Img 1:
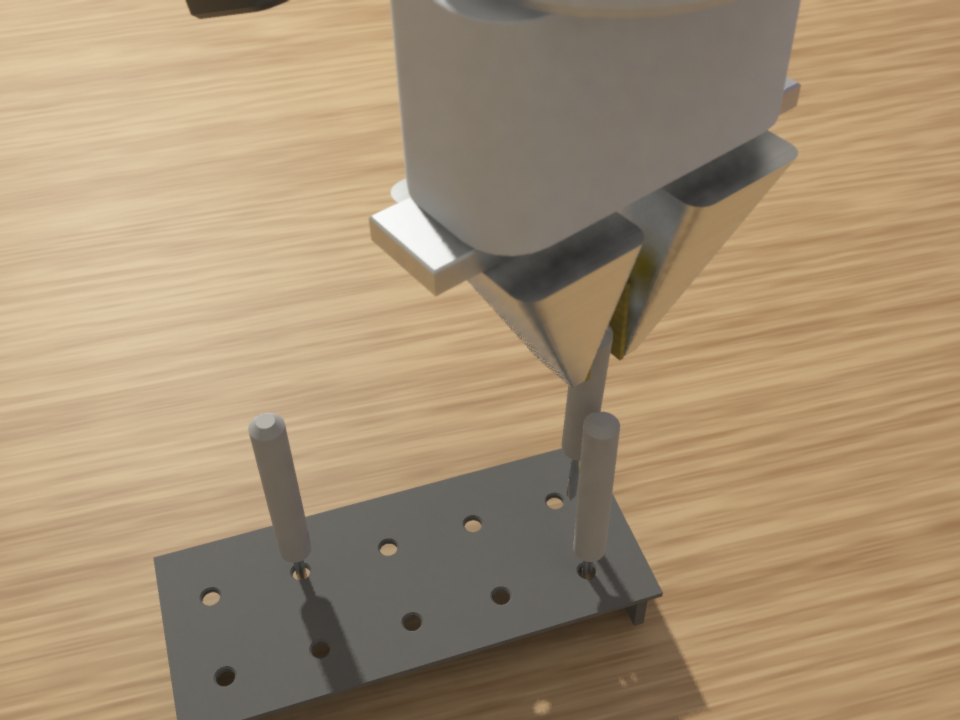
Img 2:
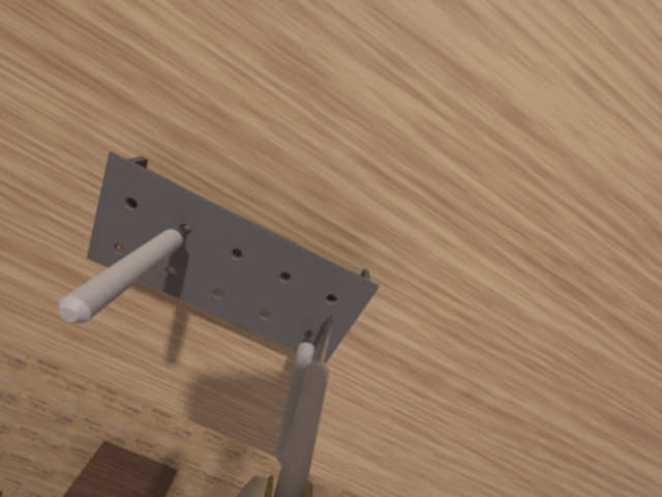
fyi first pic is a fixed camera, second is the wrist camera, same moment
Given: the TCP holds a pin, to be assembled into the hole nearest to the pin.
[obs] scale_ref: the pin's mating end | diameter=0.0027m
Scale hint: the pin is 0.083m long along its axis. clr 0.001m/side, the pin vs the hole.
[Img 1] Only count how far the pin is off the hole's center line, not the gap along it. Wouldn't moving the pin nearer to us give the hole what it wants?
No
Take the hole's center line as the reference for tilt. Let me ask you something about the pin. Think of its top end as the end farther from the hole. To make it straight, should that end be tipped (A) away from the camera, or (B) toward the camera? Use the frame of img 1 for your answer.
A
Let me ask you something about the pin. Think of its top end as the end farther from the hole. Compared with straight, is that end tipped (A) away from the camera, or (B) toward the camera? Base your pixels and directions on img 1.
B
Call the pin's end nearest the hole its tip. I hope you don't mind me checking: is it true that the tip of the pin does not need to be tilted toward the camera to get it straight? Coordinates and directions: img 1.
No
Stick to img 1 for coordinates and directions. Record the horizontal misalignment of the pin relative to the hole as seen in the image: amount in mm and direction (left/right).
4 mm right
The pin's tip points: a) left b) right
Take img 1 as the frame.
a
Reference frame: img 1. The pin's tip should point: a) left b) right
b
